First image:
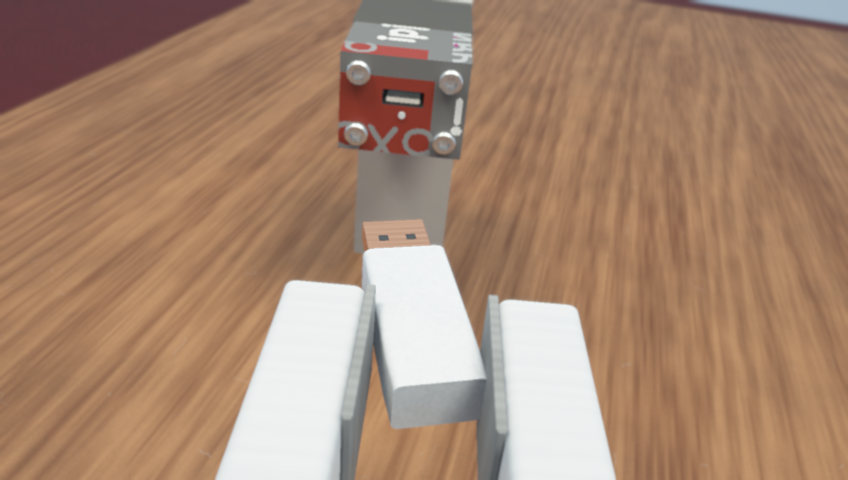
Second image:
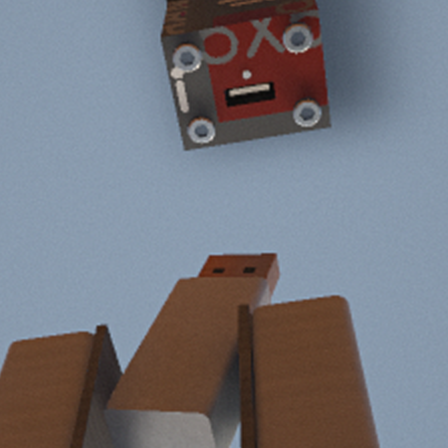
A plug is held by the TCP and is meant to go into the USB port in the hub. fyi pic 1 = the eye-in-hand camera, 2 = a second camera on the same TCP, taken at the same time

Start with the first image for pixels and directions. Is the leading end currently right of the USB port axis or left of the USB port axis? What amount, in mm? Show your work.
Leading end at (391, 229), USB port at (403, 98)
Gap along the axis ≈ 74.8 mm
Pushed straight in, it lands at (413, 95)
Its miss has a component of 10.0 px right
Scale that way ≈ 3.46 px/mm
Offset = 10.0 / 3.46 = 2.9 mm
Answer: 2.9 mm right
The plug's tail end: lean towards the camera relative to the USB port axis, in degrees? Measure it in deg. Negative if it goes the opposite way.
-3
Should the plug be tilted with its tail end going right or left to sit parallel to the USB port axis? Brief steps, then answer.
Leading end at (391, 229)
30 mm back along its center line: (420, 335)
If it were straight, that would be at (376, 324)
The difference has a component of 45.7 px right
At about 6.07 px/mm, that's 45.7 / 6.07 = 7.5 mm
Its tail end leans asin(7.5 / 30) = 14° that way, so its leading end points left
Answer: Left
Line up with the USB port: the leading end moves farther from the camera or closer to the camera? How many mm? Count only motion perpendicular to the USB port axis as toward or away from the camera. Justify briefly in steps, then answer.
The first image: leading end at (391, 229), USB port at (403, 98)
The second image: leading end at (244, 264), USB port at (249, 94)
Let g be the gap along the axis, d the offset away from the first image's camera, and s the offset to the right in the first image
s ≈ 2.9 mm
In the first image it looks 25.5 mm out along the axis: 0.36 g + 0.93 d - 0.02 s = 25.5
In the second image it looks 28.3 mm out along the axis: 0.36 g - 0.93 d = 28.3
Solving: g = 74.8 mm, d = -1.5 mm
Answer: 1.5 mm farther
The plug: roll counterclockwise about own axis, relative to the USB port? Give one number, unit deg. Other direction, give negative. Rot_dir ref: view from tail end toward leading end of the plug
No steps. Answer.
1
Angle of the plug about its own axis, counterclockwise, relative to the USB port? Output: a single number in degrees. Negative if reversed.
1
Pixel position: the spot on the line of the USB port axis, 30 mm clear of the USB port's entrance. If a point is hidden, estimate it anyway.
(394, 140)
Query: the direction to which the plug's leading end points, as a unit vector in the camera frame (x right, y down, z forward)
[-0.19, -0.60, 0.78]
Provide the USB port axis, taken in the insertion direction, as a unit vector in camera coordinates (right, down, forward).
[0.05, -0.53, 0.85]
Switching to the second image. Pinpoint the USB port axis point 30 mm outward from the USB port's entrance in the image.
(253, 145)
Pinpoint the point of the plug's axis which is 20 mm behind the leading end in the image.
(213, 331)
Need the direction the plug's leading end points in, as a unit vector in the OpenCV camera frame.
[0.30, -0.49, 0.82]
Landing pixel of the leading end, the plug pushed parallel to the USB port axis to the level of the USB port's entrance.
(238, 100)
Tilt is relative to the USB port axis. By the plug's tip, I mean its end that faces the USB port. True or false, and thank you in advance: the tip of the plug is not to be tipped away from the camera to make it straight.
True
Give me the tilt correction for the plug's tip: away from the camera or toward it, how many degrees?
Toward the camera, 3°
